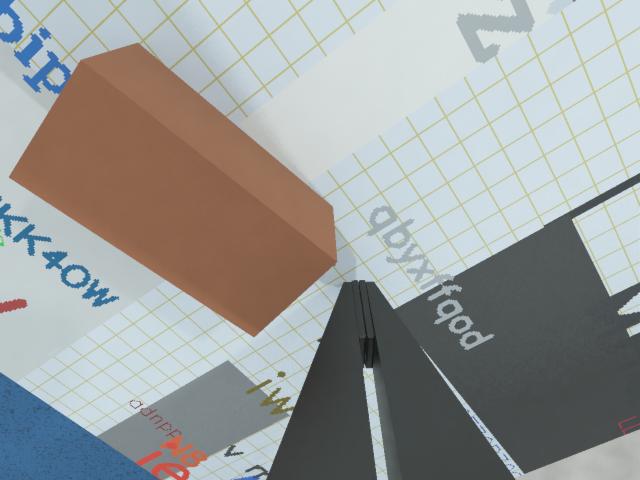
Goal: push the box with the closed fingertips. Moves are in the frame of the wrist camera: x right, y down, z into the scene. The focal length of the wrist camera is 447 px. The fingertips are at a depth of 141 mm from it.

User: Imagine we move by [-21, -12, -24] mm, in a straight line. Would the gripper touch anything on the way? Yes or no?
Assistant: Yes

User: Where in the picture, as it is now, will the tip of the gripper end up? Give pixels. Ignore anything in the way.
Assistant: [287, 259]
